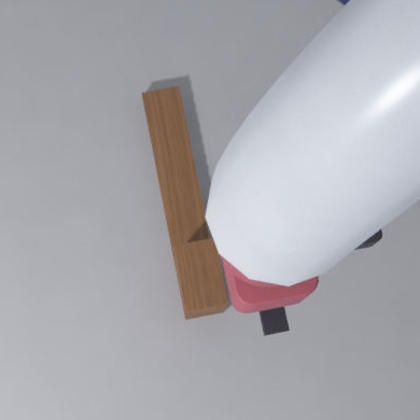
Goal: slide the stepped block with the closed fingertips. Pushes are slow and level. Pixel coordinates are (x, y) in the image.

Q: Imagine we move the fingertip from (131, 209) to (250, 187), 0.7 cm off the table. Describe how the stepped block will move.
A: It slides, and turns clockwise by about 50° (seen from above).
